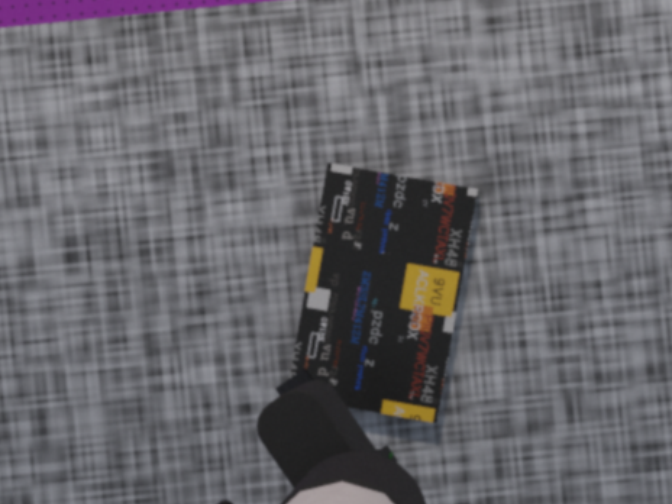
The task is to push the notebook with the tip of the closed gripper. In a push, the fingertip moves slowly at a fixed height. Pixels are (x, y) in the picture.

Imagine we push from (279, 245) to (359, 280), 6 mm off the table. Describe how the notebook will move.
It slides along with almost no turn.
